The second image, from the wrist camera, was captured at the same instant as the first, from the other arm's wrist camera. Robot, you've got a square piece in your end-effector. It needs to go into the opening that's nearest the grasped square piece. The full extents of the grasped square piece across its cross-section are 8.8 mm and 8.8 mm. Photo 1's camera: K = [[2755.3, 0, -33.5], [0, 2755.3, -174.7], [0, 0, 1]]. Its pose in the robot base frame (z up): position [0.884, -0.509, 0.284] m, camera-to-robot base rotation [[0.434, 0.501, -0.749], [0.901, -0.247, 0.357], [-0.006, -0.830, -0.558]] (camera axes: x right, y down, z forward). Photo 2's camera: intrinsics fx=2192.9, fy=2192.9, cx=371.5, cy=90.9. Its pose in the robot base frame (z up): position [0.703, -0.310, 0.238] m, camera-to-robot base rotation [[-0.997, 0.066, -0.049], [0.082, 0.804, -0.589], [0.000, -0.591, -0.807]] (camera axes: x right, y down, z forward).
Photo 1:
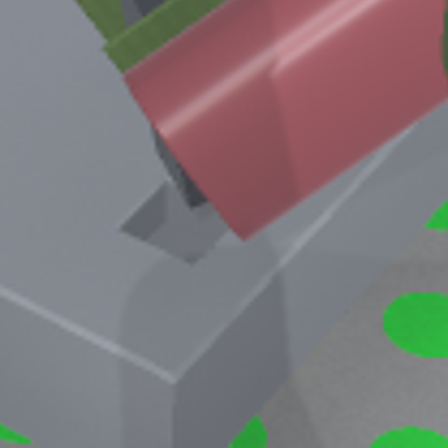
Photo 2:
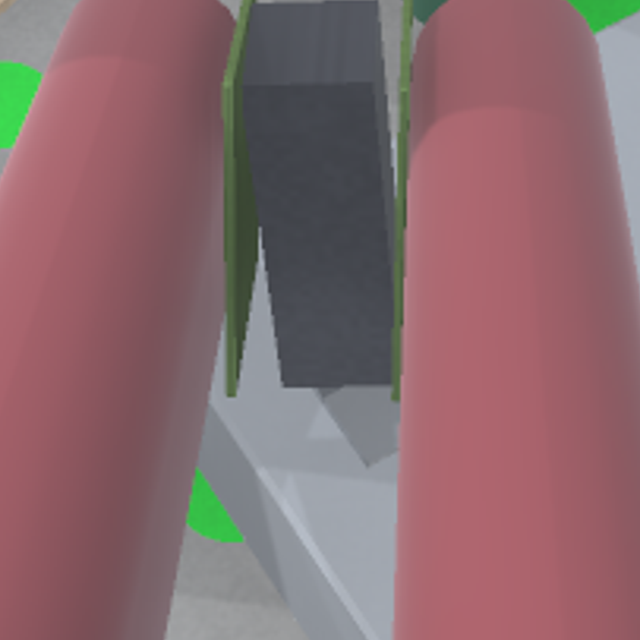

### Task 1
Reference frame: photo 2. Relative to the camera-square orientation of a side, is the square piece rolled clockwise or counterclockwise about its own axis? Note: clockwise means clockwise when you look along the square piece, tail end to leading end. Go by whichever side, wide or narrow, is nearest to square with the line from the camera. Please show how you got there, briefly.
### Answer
Across its leading end, its midline runs from (286, 344) to (403, 342)
Square to the camera, that would run from (286, 350) to (402, 336)
So it's rolled about 8° clockwise
Answer: Clockwise

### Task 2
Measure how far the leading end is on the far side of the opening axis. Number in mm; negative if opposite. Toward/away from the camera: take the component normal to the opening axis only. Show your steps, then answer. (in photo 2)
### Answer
Photo 2: leading end at (344, 343), opening at (387, 385)
Photo 1: leading end at (211, 164), opening at (179, 219)
Let g be the gap along the axis, d the offset away from photo 2's camera, and s the offset to the right in photo 2
s ≈ -3.3 mm
In photo 2 it looks 3.1 mm out along the axis: 0.48 g + 0.88 d + 0.02 s = 3.1
In photo 1 it looks 5.8 mm out along the axis: 0.74 g - 0.3 d + 0.6 s = 5.8
Solving: g = 9.8 mm, d = -1.7 mm
Answer: -1.7

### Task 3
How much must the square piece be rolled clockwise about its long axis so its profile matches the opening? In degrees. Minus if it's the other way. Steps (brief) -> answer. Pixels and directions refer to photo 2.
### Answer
Across its leading end, its midline runs from (286, 344) to (403, 342)
Matched to the opening, that would run from (294, 368) to (394, 318)
So it's rolled about 34° clockwise
Answer: -34

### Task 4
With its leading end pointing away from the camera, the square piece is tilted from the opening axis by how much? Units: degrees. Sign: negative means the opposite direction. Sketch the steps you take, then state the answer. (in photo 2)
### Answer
If it were straight, the square piece would be seen about 30° from end-on
It's seen about 44° from end-on
Its tail end leans 44 - 30 = 14° away from the camera, so its leading end points toward the camera
Answer: -14

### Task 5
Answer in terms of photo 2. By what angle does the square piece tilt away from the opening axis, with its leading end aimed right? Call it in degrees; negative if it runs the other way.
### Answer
4

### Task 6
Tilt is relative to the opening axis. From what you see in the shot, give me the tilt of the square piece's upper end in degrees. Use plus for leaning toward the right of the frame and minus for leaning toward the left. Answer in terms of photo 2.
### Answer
-4°
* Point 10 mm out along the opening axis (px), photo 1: (183, 147)
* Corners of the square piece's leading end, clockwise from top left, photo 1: (156, 152), (232, 119), (267, 176), (189, 209)
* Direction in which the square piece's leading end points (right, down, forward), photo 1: [0.20, 0.72, 0.67]
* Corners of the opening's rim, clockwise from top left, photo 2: (305, 369), (405, 314), (471, 402), (369, 461)
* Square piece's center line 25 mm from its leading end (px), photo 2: (315, 88)
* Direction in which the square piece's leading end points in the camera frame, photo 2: [0.07, 0.76, 0.64]
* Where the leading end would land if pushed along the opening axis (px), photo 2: (346, 405)
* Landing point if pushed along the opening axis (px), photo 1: (207, 234)

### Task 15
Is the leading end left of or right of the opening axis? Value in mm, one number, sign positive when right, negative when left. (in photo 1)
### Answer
3.0

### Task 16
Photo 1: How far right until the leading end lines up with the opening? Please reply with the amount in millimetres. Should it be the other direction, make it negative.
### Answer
-3.0

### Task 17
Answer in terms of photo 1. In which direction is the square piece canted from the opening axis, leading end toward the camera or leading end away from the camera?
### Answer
Away

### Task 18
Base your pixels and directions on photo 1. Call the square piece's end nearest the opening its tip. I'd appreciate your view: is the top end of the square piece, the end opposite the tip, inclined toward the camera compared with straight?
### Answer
Yes
